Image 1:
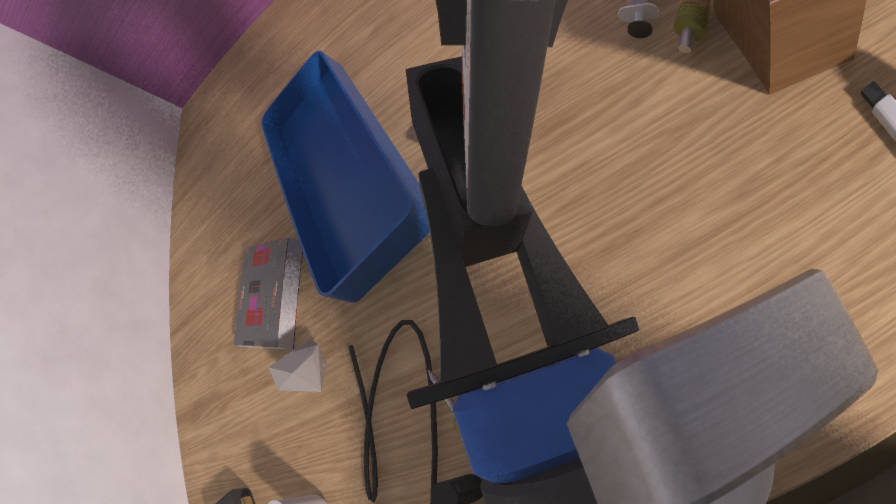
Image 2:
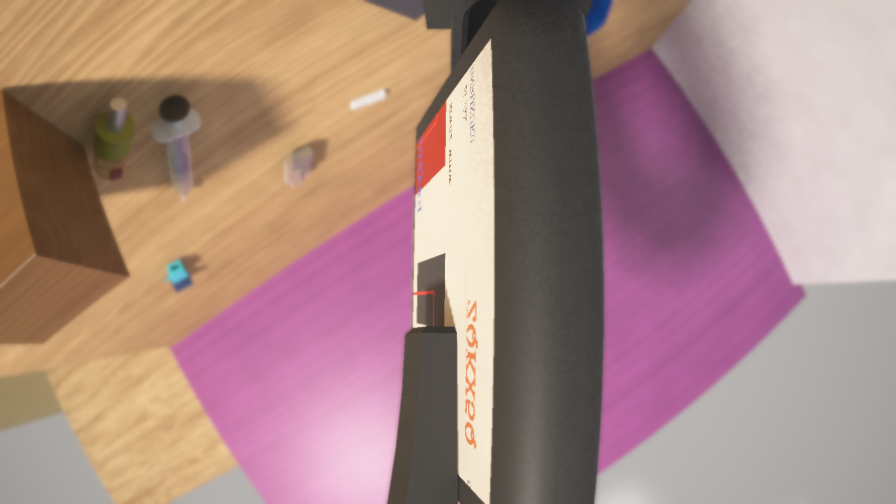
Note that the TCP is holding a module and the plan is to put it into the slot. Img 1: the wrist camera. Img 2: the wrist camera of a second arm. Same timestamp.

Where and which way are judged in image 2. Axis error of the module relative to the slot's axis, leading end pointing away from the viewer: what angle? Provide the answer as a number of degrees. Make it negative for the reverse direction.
-4
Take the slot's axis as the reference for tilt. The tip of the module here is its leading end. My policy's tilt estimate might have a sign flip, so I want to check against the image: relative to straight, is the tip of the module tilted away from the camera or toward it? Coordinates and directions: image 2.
The tip is tilted toward the camera.
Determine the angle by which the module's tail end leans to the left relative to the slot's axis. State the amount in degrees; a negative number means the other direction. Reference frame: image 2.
+1
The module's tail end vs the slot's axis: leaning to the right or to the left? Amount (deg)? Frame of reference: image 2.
1 degree left
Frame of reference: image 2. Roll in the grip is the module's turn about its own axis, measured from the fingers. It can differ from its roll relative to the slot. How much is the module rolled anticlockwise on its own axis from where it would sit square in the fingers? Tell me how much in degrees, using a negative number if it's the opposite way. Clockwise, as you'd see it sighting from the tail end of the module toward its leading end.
0
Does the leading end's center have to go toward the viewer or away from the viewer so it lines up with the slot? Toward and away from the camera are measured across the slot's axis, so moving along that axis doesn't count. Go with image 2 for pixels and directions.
Away
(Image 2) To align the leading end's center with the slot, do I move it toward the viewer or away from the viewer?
Away
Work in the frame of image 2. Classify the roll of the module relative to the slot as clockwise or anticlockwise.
Clockwise
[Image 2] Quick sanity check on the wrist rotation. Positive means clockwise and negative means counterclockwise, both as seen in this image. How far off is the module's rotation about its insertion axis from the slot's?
17°
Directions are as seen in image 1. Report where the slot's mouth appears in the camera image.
(463, 131)
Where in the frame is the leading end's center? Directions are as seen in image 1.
(486, 142)
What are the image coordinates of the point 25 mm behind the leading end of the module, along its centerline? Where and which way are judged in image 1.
(490, 89)
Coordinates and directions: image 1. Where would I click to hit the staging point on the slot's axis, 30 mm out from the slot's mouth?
(464, 72)
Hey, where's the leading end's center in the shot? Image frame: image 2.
(480, 85)
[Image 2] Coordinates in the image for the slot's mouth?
(503, 95)
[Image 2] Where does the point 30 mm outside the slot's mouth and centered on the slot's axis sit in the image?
(508, 223)
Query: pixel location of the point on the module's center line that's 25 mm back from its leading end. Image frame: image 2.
(481, 202)
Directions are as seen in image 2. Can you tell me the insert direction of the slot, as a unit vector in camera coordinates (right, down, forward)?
[0.00, -0.98, 0.19]
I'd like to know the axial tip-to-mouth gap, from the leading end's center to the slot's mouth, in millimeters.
2.7
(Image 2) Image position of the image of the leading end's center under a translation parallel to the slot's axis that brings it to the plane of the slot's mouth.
(480, 75)
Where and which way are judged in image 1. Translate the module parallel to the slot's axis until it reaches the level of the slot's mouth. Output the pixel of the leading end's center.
(486, 146)
